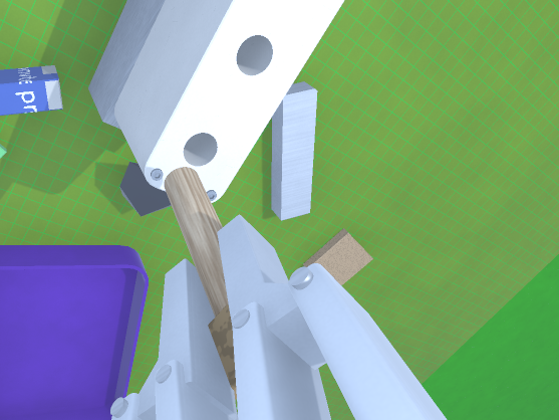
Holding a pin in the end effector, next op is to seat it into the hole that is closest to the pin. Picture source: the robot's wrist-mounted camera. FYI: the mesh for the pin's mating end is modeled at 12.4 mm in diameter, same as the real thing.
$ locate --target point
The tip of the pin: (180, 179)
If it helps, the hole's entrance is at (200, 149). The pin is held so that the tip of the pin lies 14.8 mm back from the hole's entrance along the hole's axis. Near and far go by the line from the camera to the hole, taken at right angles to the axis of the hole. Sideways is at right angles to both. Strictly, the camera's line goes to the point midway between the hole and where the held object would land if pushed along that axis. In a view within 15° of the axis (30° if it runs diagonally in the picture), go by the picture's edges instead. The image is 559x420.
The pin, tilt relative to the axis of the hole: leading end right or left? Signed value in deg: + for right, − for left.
6

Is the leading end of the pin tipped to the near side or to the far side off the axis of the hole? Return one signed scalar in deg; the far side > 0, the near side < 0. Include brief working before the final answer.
If it were straight, the pin would be seen about 32° from end-on
It's seen about 42° from end-on
Its back end leans 42 - 32 = 10° to the far side, so its leading end points to the near side
Final answer: -10

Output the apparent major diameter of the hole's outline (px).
36

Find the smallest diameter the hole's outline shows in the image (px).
31

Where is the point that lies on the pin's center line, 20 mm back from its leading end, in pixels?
(197, 218)

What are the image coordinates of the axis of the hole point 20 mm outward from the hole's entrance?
(218, 174)

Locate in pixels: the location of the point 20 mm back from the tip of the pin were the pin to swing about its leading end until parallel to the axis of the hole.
(198, 208)

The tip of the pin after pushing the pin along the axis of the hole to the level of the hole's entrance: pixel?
(169, 160)
